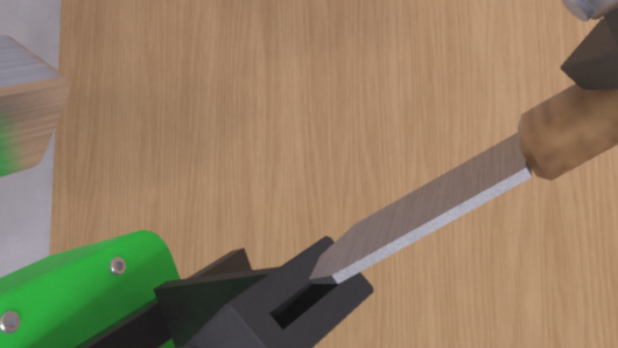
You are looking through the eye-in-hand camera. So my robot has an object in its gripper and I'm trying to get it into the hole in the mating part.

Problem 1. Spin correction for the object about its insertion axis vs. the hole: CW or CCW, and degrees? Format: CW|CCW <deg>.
CW 15
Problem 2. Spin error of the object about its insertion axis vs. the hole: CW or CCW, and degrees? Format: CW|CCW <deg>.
CCW 15
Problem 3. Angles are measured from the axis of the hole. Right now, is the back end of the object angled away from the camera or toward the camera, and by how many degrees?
Away from the camera, 12 degrees
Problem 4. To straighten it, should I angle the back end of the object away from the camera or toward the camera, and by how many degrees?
Toward the camera, 12 degrees
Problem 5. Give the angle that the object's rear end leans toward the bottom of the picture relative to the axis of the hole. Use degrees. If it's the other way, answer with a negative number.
13
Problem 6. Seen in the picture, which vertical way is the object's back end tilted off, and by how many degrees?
Down, 13°
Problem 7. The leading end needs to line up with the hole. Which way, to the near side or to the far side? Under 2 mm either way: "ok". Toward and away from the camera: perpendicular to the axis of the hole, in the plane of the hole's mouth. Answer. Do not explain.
ok
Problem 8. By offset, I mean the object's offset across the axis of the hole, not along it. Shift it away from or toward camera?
Away
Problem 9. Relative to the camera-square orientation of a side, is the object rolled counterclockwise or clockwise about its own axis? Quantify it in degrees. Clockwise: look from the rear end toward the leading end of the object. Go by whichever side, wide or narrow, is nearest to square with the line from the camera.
Counterclockwise, 18°
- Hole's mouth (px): (309, 295)
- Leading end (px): (316, 269)
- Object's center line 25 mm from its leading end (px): (412, 215)
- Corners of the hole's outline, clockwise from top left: (268, 313), (332, 265), (344, 279), (283, 330)
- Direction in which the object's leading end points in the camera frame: [-0.86, 0.49, 0.17]
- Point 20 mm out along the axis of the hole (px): (365, 243)
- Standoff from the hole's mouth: 6.9 mm
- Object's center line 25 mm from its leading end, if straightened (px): (388, 200)
